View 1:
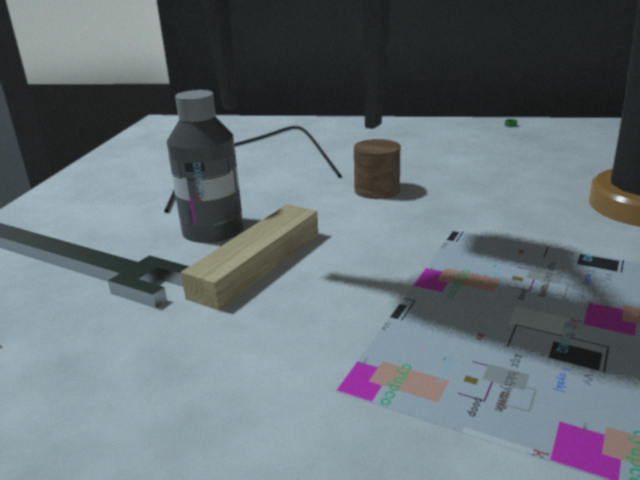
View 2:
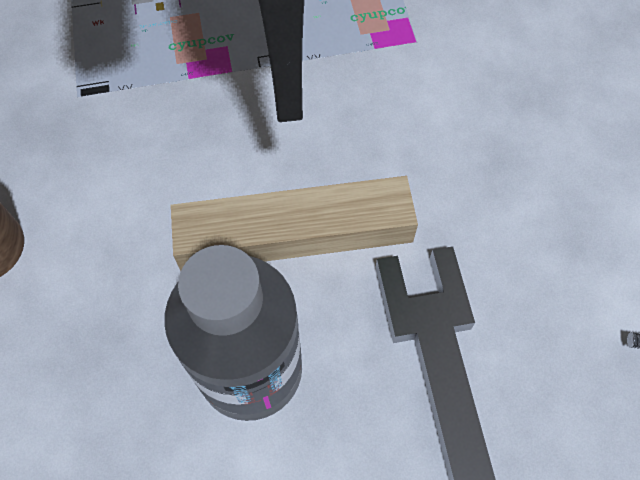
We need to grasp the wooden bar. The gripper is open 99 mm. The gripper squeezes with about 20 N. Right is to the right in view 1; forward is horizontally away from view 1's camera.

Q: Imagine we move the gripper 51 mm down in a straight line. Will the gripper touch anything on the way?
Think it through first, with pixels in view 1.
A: Path of the gripper's tip: (296, 116) to (301, 194)
Height above the table: 117 mm to 65 mm
Nothing is in the way.
Answer: No.
